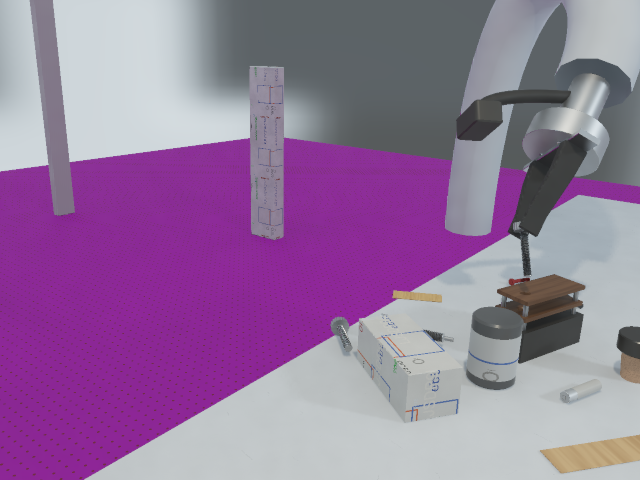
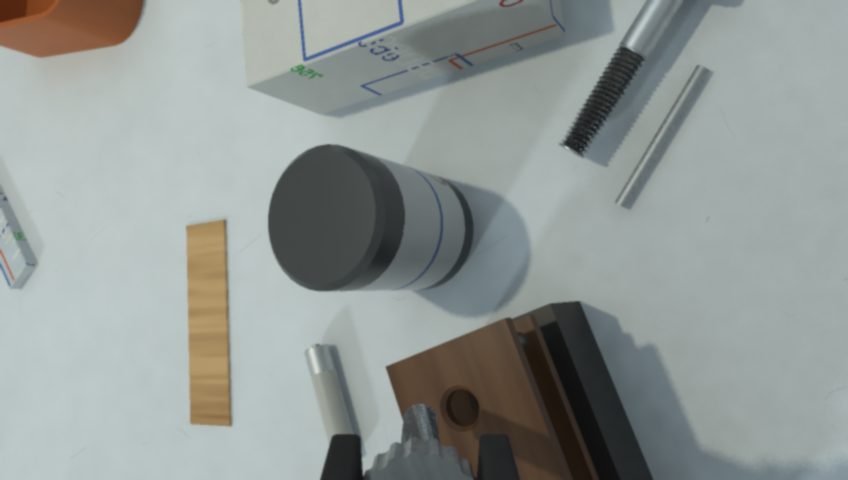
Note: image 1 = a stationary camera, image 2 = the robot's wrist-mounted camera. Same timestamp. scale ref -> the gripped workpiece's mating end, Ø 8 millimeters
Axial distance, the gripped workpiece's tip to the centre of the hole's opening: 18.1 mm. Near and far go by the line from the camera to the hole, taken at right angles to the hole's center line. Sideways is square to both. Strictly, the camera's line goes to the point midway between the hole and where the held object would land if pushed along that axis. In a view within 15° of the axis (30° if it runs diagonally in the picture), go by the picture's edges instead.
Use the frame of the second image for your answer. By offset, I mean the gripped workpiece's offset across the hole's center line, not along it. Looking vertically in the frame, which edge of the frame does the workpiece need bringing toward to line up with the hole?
The bottom edge
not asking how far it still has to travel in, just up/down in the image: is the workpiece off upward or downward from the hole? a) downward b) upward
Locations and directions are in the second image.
b
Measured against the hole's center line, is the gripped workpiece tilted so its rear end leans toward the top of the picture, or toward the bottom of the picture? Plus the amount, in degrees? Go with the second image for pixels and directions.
down, 14°
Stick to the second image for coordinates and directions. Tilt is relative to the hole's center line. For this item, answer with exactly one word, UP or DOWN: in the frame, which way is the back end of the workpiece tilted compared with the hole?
DOWN
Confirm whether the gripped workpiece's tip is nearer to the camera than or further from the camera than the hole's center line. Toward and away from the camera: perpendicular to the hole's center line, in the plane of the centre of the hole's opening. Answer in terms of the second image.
further
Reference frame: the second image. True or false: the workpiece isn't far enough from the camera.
False
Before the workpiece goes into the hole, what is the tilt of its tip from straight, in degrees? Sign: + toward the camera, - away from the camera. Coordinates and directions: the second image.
-26°
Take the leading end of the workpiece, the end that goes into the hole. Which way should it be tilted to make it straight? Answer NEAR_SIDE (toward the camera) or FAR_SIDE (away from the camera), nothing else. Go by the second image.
NEAR_SIDE
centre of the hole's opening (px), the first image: (524, 292)
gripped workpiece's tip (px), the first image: (527, 276)
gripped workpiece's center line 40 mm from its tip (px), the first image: (524, 235)
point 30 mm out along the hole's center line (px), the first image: (528, 264)
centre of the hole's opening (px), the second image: (460, 408)
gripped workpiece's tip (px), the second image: (420, 420)
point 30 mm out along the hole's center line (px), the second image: (398, 433)
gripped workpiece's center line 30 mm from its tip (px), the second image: (420, 464)
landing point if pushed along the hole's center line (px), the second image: (455, 406)
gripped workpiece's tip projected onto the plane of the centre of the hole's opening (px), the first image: (525, 293)
